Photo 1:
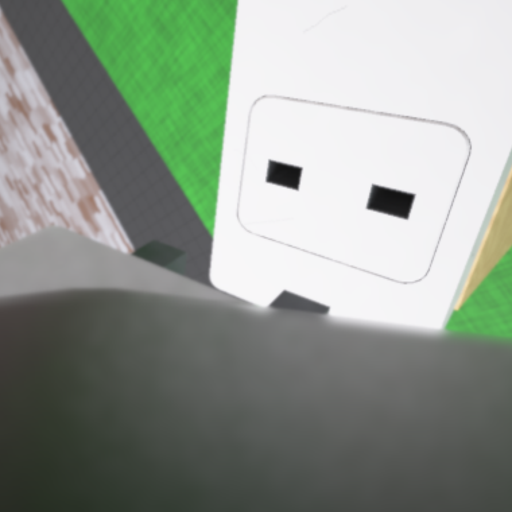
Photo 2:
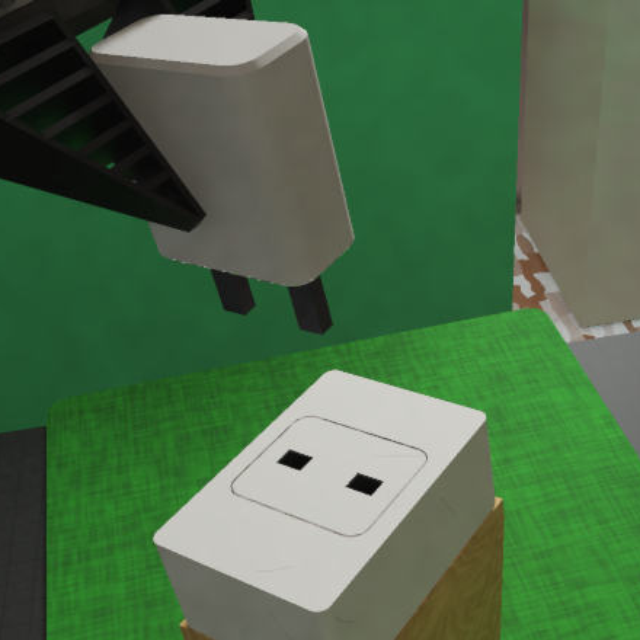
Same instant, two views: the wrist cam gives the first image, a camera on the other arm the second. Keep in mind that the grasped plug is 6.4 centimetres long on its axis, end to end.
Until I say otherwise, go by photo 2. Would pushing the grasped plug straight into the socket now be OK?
No. Tilt the grasped plug's rear end 2.2° to the right, pivoting on its tip. Move the grasped plug 3 mm to the right. Then slide it straight in.
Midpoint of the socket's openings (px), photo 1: (333, 187)
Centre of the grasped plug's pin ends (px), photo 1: (232, 279)
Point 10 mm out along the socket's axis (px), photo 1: (314, 203)
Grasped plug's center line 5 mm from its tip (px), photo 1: (215, 293)
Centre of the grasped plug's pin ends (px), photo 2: (277, 319)
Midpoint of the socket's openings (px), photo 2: (328, 471)
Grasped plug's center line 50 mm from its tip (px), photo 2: (214, 108)
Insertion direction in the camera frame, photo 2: [0.12, 0.79, 0.60]
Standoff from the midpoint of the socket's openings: 47 mm
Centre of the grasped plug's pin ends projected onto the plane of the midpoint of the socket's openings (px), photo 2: (317, 473)
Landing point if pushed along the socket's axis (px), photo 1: (346, 181)
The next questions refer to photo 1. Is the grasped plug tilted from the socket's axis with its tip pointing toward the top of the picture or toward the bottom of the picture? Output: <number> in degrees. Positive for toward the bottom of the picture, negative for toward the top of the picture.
+2.5
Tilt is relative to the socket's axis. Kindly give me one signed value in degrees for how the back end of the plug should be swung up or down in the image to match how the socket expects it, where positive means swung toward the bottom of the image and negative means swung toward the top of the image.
+2.5°
